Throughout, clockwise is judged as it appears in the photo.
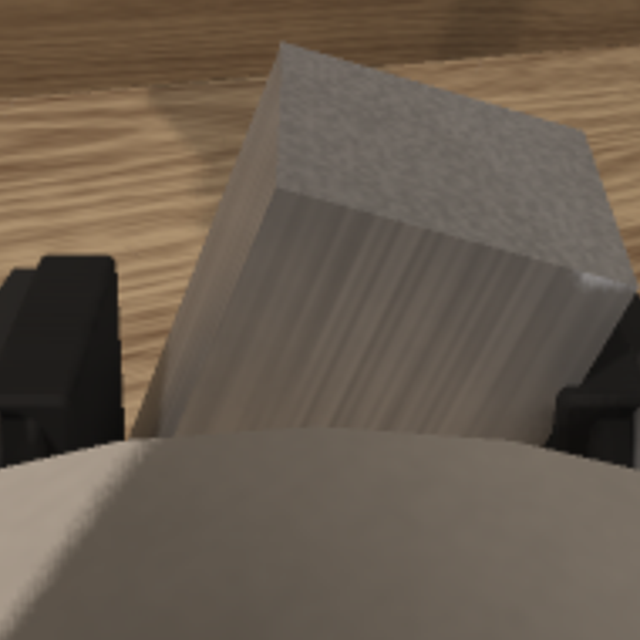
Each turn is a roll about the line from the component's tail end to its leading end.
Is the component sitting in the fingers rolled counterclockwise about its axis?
No
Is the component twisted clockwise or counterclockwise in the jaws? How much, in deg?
19° clockwise
